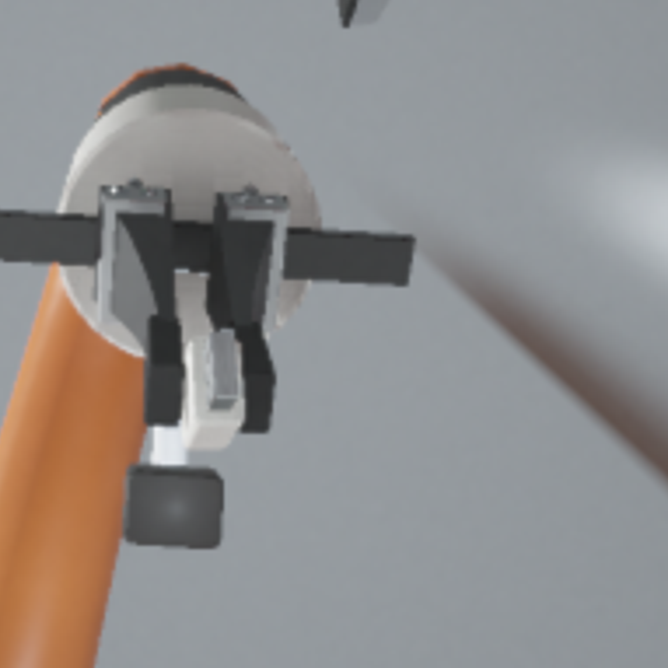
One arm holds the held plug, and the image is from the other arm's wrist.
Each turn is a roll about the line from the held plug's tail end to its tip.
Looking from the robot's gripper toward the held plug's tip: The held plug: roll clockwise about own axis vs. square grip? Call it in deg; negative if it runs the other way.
6
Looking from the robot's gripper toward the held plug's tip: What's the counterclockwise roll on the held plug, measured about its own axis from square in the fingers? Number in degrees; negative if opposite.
-6
